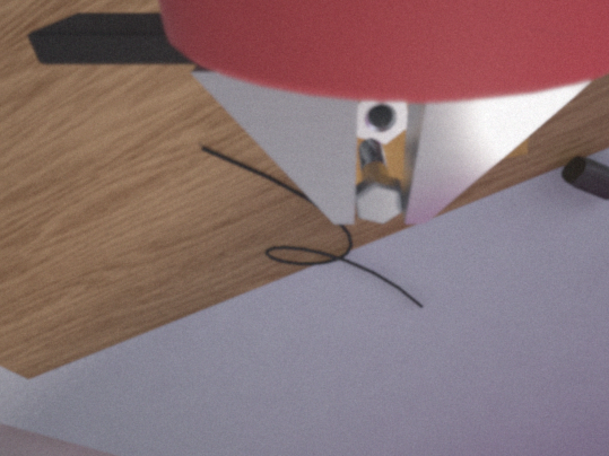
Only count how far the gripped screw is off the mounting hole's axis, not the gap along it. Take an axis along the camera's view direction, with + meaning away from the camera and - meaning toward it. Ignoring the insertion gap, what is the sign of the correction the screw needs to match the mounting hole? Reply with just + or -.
-

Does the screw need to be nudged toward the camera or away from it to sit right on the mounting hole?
Toward it

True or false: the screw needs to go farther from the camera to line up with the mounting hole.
False

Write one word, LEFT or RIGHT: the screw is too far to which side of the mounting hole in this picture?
LEFT

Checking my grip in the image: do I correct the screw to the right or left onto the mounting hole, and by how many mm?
Right, 5.3 mm
